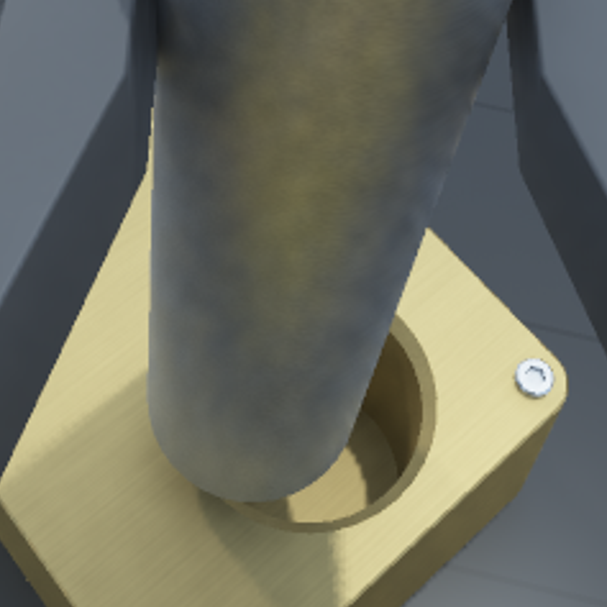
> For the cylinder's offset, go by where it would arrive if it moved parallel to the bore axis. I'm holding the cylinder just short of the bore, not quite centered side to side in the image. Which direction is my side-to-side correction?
Rightward.
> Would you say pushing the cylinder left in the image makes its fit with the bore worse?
Yes
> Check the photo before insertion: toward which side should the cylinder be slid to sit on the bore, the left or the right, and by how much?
The right, 8.2 mm
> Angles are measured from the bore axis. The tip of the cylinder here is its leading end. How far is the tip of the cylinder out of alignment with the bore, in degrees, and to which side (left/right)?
3 degrees, left
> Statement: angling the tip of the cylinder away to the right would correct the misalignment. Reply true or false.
true
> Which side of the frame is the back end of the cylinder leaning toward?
Right
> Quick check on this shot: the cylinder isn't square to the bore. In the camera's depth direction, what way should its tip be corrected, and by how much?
Toward the camera, 2°
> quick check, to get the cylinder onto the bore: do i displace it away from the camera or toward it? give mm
away from the camera, 2.8 mm
